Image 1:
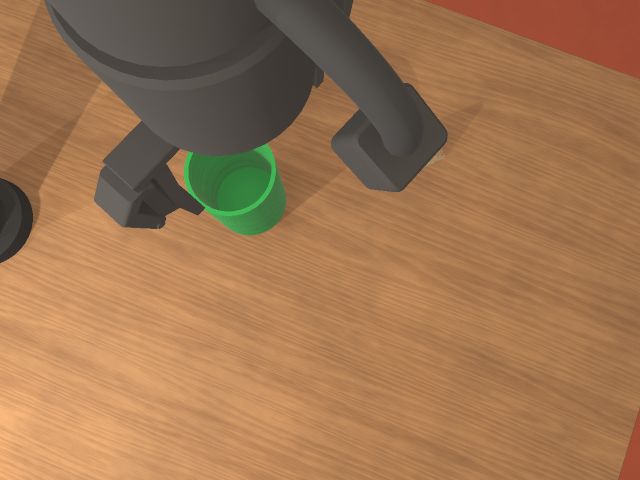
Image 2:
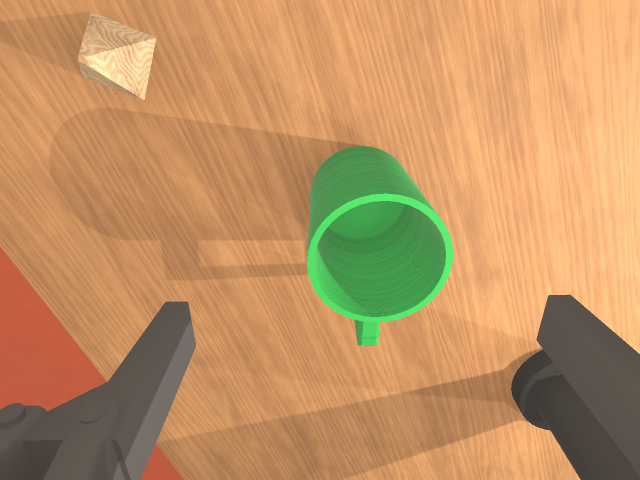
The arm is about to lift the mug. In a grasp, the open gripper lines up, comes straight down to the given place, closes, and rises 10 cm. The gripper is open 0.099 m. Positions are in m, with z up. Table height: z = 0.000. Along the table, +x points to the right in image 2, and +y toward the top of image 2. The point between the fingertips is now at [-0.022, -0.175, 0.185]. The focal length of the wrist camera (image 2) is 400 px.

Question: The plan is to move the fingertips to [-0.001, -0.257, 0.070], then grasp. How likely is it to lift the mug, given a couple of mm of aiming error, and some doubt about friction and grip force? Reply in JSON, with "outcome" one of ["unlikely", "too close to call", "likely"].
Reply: {"outcome": "likely"}
